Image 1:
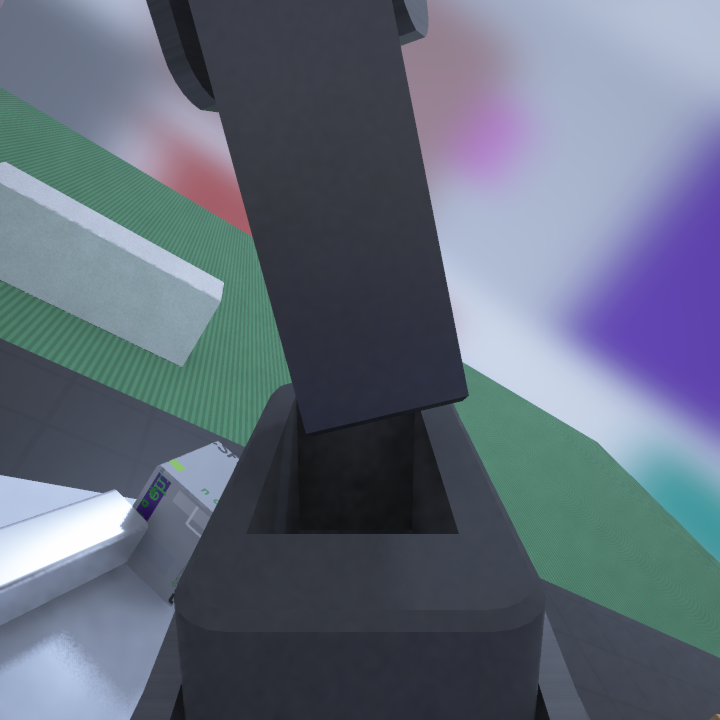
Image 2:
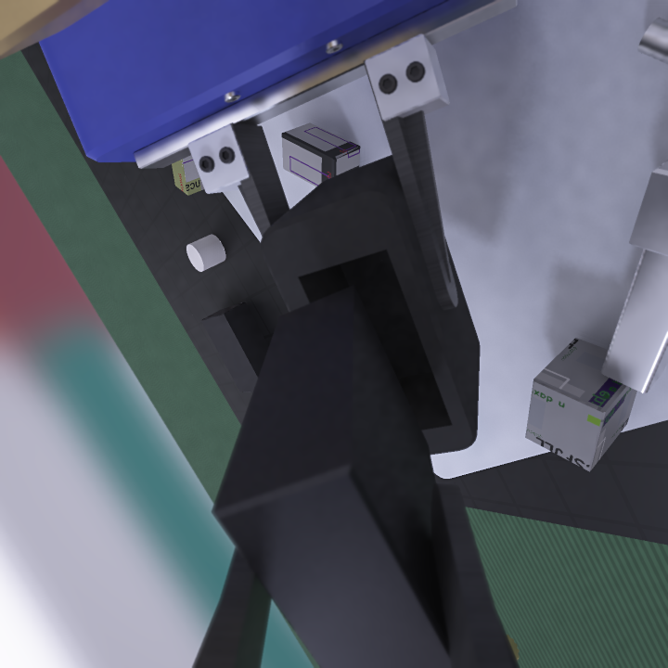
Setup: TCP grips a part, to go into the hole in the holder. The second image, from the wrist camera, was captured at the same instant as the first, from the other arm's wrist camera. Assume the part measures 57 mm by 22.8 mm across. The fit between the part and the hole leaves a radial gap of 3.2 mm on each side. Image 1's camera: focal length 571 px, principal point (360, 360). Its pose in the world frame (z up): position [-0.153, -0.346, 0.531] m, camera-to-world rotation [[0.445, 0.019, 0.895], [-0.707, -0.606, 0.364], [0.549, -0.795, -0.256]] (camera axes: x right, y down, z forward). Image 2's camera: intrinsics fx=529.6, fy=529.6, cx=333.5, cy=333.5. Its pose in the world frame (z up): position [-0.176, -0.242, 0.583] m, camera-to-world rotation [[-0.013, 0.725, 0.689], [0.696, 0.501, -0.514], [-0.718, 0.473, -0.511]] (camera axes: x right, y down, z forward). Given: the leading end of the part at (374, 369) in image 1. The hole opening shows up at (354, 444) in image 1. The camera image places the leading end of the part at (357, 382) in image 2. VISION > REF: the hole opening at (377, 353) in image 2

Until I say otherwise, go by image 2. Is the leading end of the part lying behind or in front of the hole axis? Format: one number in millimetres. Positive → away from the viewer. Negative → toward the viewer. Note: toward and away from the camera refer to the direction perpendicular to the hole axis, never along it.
2.5

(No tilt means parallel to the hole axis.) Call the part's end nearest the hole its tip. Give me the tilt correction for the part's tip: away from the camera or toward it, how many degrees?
Toward the camera, 8°

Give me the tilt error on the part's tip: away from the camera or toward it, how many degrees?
Away from the camera, 8°

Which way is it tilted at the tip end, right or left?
left

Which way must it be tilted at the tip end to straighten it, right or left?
right

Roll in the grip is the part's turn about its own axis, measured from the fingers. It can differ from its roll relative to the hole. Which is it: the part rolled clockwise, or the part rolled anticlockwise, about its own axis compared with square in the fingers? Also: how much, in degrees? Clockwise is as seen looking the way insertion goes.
anticlockwise, 24°

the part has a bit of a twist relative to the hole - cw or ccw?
ccw

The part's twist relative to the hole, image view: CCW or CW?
CCW
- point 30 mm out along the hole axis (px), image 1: (354, 286)
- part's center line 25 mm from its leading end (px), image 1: (343, 234)
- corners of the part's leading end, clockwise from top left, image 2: (284, 316), (352, 287), (424, 441), (362, 463)
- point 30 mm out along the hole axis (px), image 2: (357, 409)
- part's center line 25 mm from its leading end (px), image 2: (357, 430)
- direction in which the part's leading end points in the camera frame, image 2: [0.04, -0.41, 0.91]
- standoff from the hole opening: 14.7 mm
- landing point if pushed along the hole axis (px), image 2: (367, 356)
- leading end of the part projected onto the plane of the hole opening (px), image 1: (374, 443)
